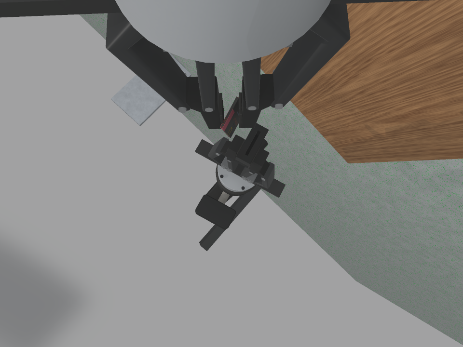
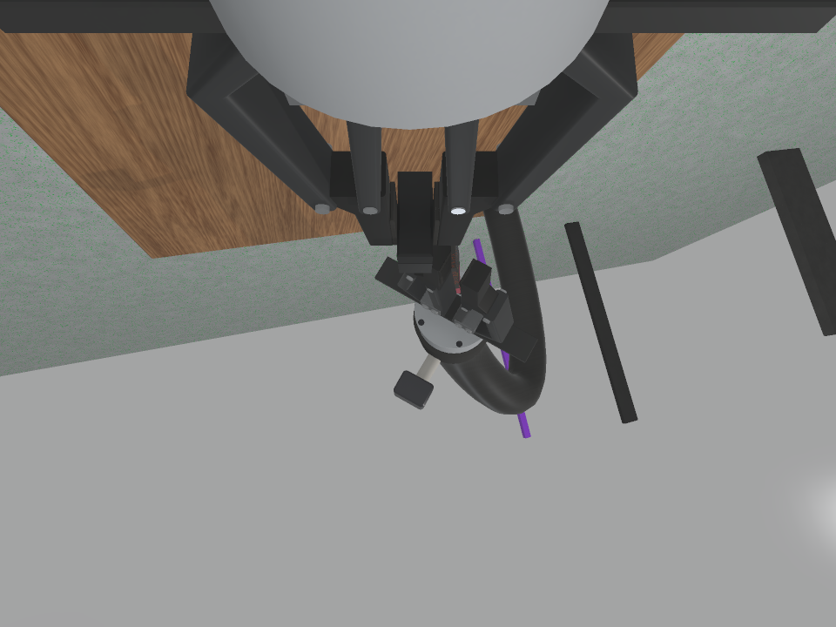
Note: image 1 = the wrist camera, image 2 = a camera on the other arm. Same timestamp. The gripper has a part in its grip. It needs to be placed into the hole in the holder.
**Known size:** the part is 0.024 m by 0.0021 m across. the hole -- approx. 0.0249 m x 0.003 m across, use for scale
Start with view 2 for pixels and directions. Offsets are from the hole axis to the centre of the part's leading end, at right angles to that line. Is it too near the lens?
No
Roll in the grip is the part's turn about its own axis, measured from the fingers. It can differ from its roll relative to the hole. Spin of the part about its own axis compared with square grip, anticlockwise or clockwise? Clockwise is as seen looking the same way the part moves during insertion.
Clockwise
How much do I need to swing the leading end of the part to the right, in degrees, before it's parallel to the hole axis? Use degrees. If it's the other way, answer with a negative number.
10.2
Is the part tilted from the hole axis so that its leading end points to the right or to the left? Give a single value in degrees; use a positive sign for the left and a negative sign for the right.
10.2
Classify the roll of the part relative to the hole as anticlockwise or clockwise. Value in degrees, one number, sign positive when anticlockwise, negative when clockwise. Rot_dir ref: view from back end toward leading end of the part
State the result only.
-0.5
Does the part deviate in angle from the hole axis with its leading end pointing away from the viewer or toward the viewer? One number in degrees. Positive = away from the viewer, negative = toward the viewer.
8.2
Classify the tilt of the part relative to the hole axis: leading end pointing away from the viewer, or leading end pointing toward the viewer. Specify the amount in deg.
Away, 8.2°
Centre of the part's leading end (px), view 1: [236, 124]
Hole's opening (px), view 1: [252, 142]
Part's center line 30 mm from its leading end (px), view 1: [230, 113]
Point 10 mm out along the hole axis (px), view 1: [254, 140]
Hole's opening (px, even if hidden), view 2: [415, 234]
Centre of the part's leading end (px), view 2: [452, 246]
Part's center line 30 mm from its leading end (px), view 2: [457, 272]
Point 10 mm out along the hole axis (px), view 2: [415, 242]
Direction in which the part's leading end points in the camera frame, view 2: [-0.16, -0.34, -0.93]
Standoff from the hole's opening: 20 mm
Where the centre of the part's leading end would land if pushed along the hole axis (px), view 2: [456, 231]
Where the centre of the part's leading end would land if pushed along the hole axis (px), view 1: [235, 131]
